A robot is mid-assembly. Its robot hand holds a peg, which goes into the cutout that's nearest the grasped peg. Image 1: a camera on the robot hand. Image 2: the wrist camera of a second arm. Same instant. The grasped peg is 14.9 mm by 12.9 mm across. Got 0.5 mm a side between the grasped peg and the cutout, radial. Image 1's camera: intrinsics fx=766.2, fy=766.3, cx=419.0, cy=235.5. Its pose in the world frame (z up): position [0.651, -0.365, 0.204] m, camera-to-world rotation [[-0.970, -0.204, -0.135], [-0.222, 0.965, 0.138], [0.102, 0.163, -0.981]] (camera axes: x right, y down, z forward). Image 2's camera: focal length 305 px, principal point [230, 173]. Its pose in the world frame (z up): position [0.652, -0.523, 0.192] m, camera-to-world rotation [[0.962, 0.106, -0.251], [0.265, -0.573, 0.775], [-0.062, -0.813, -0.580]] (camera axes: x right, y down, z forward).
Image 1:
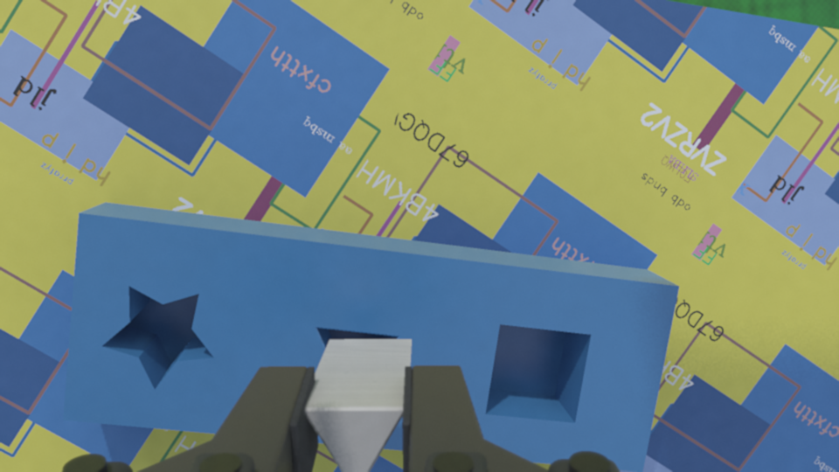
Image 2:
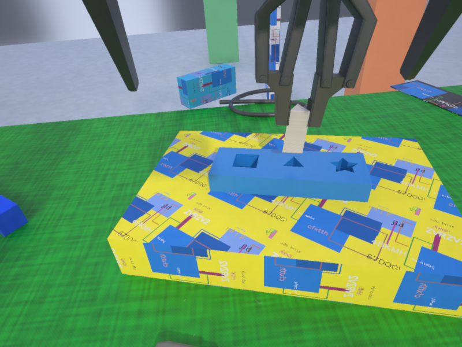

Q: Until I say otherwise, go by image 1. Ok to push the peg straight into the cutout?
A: No. Swing the peg's back end 6° right, pivoting on its tip. Twist it 9° clockwise, as seen from its back end. Move the peg 0.0030 m left and 0.0031 m to the far side. Then push it straight in.
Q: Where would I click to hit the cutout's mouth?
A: [354, 355]
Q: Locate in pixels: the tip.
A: [371, 361]
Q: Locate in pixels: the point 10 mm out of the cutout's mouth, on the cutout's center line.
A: [355, 372]
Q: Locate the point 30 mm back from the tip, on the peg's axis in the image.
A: [357, 426]
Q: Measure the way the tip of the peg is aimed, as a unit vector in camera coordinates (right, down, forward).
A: [0.00, -0.15, 0.99]
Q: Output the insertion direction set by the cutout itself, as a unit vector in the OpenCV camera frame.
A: [-0.10, -0.16, 0.98]
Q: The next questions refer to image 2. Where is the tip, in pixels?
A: [291, 150]
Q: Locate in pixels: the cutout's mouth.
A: [293, 162]
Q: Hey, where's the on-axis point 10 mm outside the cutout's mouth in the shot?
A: [294, 152]
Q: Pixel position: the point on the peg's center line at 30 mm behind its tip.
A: [298, 113]
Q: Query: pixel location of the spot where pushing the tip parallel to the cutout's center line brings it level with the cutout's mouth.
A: [290, 165]
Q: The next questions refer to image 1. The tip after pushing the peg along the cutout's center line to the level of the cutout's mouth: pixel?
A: [368, 339]
